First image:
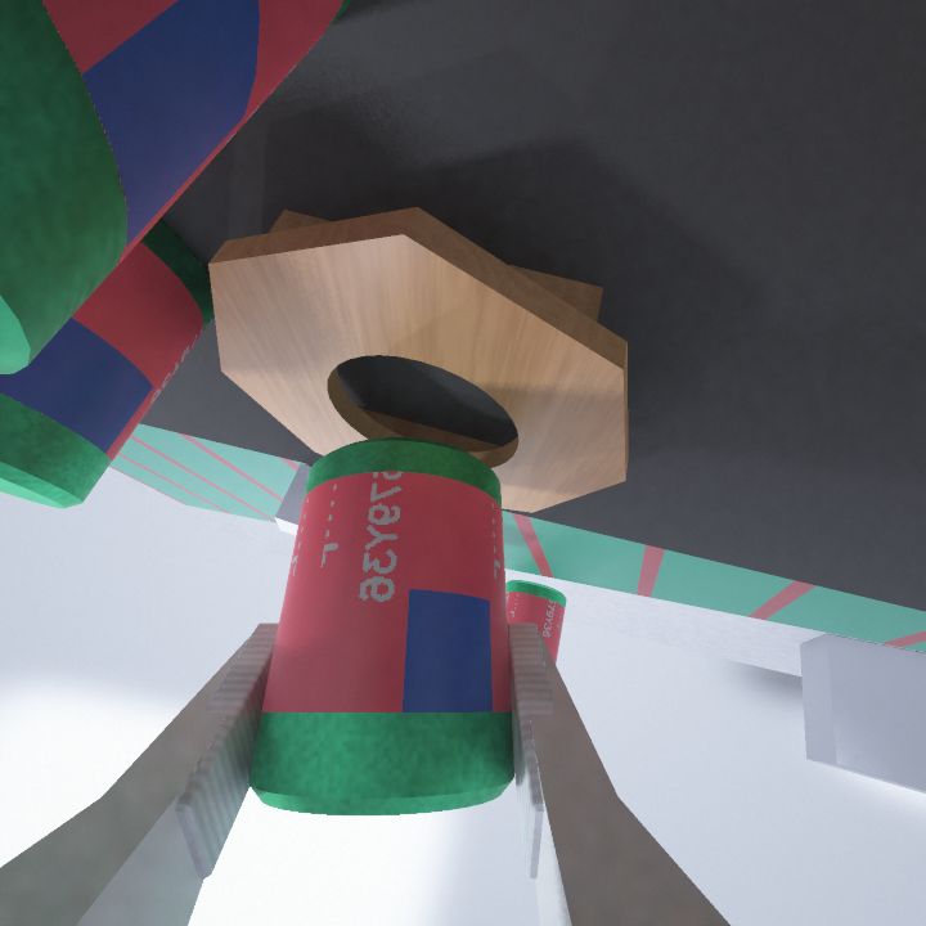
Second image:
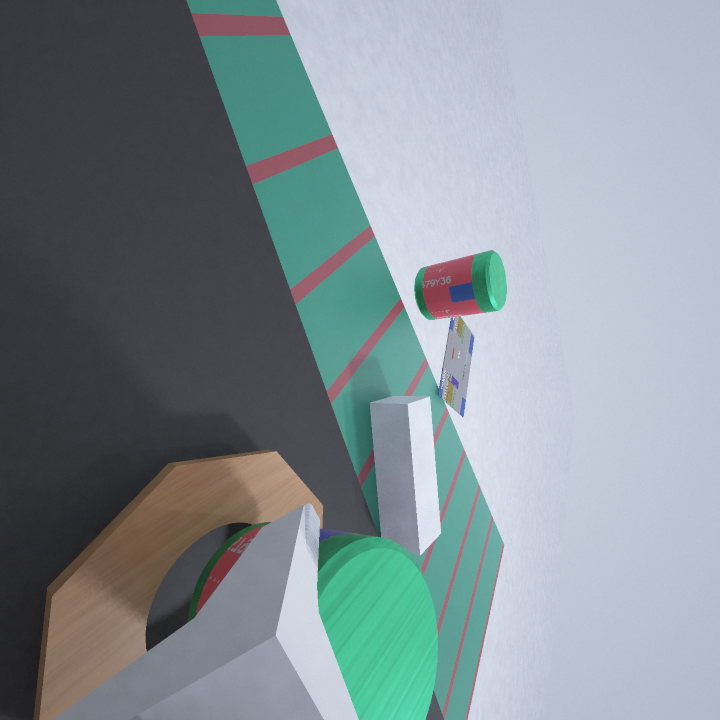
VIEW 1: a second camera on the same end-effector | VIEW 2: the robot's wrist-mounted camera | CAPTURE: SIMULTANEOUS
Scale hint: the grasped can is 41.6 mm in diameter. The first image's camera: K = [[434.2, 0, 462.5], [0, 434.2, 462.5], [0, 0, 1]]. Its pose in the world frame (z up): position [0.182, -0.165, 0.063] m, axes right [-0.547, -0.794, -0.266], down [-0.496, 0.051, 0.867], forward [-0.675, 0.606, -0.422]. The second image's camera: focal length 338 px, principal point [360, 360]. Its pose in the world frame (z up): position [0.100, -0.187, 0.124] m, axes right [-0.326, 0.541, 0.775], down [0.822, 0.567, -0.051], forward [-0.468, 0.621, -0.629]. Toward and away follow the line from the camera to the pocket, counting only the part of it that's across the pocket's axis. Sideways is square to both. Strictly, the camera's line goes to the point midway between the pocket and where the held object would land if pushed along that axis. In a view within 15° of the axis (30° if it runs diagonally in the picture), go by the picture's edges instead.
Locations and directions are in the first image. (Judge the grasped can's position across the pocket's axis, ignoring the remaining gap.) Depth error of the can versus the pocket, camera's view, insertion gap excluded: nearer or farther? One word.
farther

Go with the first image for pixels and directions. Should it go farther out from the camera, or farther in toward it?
Farther in toward the camera, 5.7 mm.

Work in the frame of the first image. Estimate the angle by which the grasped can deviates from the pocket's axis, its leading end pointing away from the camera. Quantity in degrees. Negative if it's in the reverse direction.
+7.2

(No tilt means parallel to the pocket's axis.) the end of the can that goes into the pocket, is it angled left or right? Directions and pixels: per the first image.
left

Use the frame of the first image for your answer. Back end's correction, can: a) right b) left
b

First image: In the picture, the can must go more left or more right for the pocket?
More left
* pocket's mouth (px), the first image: [422, 423]
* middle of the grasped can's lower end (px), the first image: [407, 482]
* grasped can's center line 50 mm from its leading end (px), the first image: [388, 750]
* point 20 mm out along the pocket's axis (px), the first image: [392, 504]
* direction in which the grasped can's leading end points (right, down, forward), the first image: [0.00, -0.87, 0.49]
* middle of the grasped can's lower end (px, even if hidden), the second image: [257, 594]
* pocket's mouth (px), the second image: [221, 595]
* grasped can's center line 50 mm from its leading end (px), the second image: [360, 647]
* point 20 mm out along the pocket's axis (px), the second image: [257, 622]
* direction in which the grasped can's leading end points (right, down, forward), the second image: [-0.64, 0.28, 0.71]
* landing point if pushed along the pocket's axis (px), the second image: [236, 580]
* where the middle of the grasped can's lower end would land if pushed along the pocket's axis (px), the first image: [423, 436]

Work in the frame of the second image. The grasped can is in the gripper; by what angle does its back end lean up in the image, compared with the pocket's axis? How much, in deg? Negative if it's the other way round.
+2.0

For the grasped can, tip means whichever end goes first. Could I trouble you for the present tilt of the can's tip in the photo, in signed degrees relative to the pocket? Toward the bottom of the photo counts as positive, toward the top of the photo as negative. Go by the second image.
+2.0°
